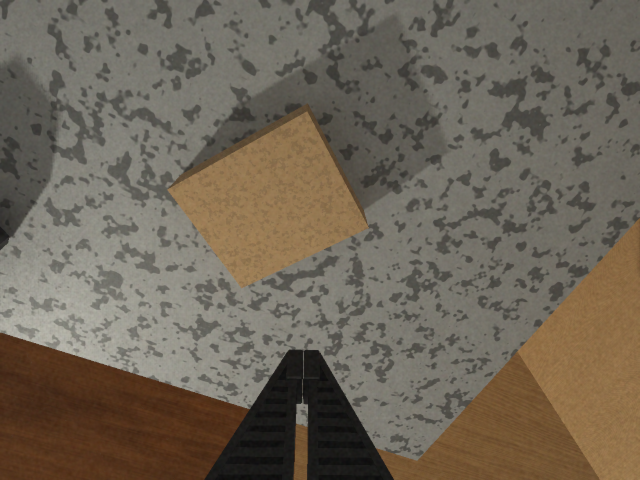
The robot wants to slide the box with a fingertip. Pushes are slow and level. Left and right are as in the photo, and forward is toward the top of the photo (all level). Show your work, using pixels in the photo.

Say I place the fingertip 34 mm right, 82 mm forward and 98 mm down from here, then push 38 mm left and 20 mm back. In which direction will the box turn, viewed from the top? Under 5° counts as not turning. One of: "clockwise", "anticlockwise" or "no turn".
Center of mass: [272, 200]
Path: [368, 109] to [296, 148]
Looking along the push, its line passes 21 mm right of the center of mass.
Pushing on the right turns it counterclockwise.
Answer: anticlockwise
